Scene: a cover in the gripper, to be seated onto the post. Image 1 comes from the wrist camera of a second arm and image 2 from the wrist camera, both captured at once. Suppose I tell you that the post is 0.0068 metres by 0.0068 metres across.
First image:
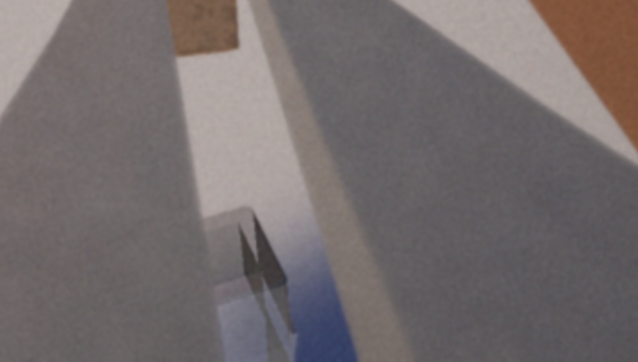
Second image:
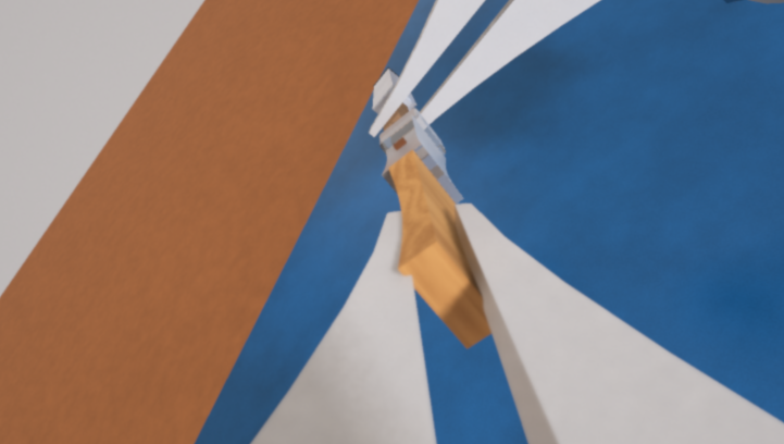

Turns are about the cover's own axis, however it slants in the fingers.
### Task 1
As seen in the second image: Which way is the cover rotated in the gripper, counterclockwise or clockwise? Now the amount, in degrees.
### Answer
31.5 deg counterclockwise
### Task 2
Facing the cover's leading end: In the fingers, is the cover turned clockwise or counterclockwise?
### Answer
Clockwise
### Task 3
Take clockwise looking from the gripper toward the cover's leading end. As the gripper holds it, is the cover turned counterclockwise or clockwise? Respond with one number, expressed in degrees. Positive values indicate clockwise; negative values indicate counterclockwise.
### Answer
-31.5
